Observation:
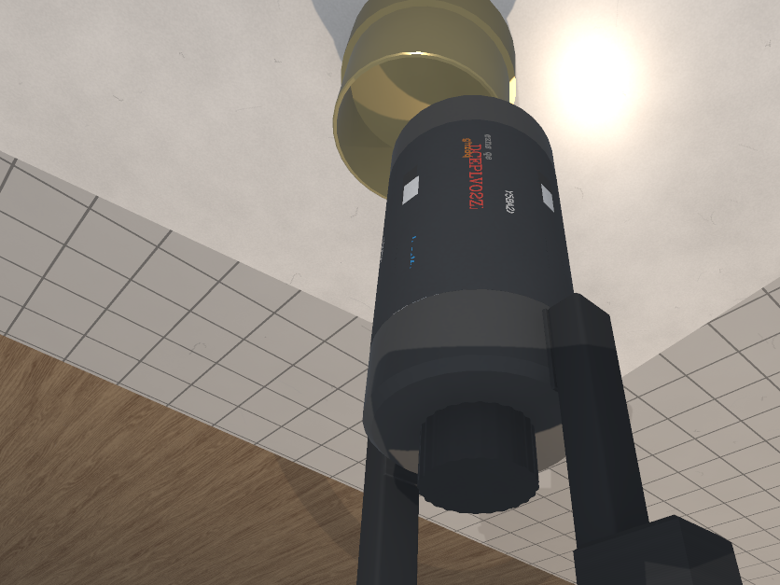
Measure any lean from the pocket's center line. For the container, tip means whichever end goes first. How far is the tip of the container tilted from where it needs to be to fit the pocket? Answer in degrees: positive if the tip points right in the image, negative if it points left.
-3°
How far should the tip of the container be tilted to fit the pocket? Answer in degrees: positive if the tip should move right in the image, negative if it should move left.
+3°
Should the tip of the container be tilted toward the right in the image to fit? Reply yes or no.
yes
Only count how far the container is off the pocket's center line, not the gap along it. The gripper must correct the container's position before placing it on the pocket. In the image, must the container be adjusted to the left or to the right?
To the left
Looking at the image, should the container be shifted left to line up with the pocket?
Yes
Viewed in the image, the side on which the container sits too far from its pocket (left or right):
Right
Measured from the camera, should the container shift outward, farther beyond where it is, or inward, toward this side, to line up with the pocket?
Inward
